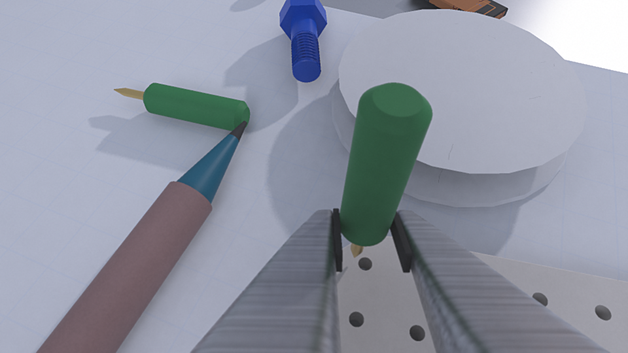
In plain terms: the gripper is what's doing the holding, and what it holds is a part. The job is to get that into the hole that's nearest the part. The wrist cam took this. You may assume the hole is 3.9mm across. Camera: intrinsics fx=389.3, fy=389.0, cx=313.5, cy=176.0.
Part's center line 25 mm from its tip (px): (367, 207)
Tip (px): (354, 257)
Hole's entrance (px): (365, 263)
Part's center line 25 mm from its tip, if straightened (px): (363, 211)

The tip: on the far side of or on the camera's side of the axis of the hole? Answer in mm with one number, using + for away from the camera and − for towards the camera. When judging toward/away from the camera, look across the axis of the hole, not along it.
1

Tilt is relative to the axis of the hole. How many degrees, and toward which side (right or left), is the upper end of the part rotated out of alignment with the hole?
2.0° to the right
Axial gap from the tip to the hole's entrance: 1 mm

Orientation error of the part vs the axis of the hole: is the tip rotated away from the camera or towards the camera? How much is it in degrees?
2.8° towards
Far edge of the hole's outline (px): (366, 257)
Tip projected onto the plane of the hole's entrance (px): (354, 259)
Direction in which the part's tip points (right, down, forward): [-0.04, 0.61, 0.79]
